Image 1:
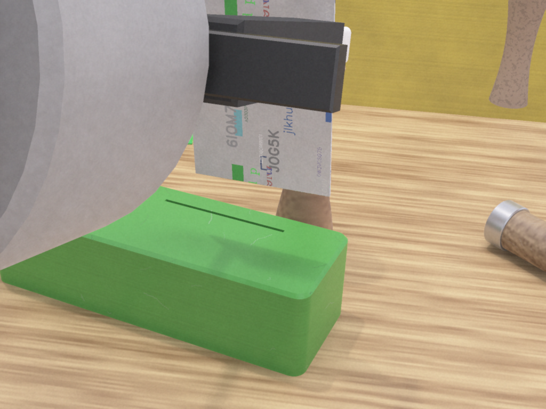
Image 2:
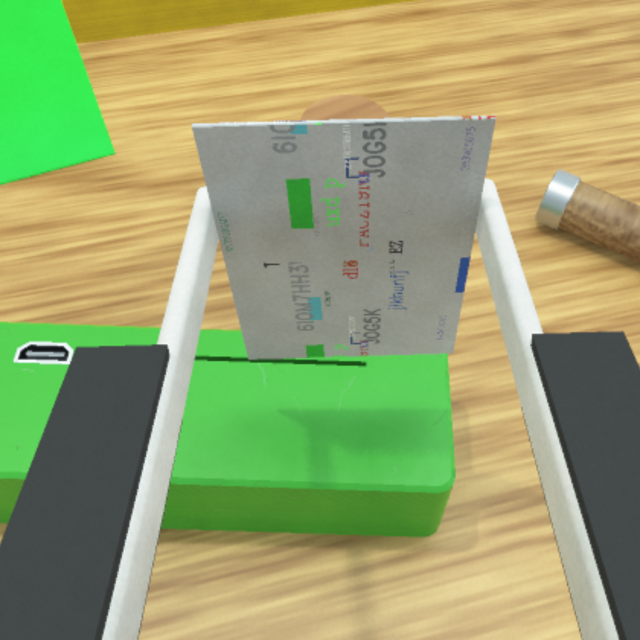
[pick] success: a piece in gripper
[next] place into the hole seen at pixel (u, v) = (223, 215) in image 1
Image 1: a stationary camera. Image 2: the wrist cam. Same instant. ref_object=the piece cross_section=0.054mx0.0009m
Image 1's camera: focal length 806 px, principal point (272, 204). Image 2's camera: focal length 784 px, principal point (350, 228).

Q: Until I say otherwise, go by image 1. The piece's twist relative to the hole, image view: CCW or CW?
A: CCW

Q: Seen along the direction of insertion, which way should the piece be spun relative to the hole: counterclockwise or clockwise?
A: It should be spun clockwise.

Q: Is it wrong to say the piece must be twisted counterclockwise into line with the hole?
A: Yes

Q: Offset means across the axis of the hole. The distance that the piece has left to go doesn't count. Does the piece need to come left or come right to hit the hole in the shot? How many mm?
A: Left, 15 mm

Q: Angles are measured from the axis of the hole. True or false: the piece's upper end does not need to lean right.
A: false

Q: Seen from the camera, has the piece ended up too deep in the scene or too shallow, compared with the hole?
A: Too shallow
